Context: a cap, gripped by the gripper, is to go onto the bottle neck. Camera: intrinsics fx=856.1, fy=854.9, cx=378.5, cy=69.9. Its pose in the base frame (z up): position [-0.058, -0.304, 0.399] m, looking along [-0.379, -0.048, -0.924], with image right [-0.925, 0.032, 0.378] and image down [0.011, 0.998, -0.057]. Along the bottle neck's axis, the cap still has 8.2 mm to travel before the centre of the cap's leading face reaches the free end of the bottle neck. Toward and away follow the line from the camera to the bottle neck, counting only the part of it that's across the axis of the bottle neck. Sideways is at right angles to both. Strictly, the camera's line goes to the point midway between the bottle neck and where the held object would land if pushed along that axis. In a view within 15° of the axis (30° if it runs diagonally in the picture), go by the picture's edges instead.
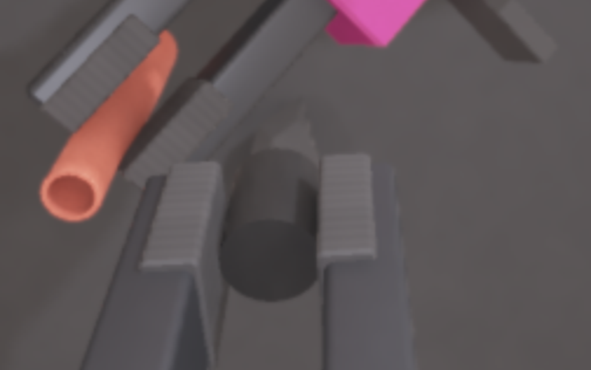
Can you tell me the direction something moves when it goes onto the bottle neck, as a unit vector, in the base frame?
[-0.30, -0.42, -0.86]
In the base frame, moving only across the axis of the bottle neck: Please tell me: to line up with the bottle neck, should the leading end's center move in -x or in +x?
+x
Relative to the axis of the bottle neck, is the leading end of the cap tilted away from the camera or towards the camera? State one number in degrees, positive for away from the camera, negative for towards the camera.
-4
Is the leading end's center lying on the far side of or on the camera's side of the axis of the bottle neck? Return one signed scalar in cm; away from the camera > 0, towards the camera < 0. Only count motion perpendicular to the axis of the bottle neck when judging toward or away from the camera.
-1.80
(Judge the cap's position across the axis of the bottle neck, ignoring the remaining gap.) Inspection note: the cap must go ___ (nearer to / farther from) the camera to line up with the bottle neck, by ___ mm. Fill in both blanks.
Farther from, 18.0 mm
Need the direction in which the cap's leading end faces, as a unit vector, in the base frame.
[-0.30, -0.49, -0.82]
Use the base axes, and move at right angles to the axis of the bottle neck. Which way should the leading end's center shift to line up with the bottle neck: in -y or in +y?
+y
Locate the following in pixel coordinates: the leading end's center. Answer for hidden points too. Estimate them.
[278, 185]
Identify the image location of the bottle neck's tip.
[70, 195]
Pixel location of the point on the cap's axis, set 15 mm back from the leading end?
[272, 240]
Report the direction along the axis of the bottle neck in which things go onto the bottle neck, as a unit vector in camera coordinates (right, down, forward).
[-0.06, -0.37, 0.93]
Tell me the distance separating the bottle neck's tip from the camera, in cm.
16.4 cm
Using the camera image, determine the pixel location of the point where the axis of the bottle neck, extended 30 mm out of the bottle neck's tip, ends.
[15, 300]
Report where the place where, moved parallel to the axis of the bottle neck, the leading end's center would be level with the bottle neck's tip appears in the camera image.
[280, 163]
